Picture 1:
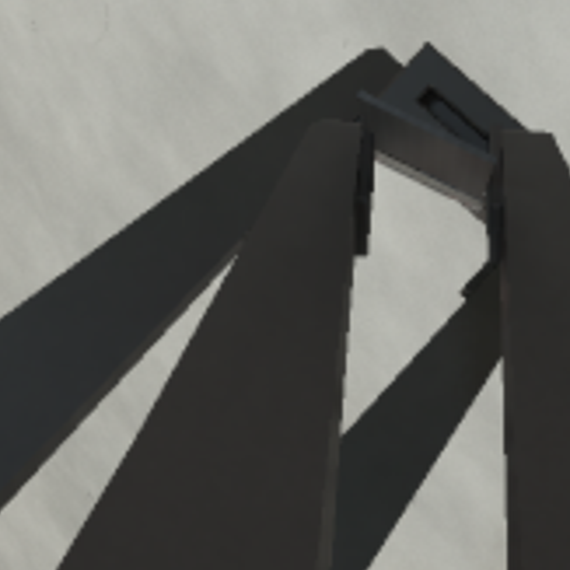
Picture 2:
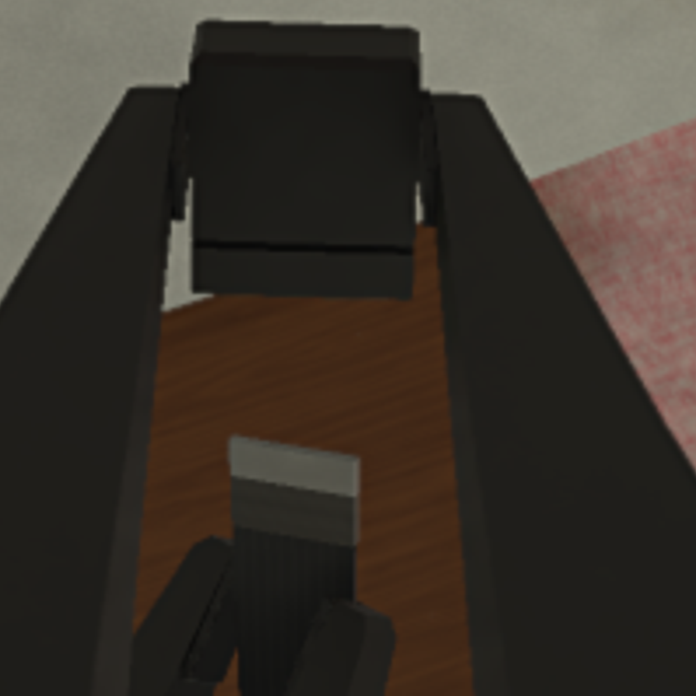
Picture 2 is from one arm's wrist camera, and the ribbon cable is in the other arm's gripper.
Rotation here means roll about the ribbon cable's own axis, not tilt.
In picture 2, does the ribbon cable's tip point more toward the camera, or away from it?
toward
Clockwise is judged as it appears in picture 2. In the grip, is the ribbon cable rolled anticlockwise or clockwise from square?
anticlockwise
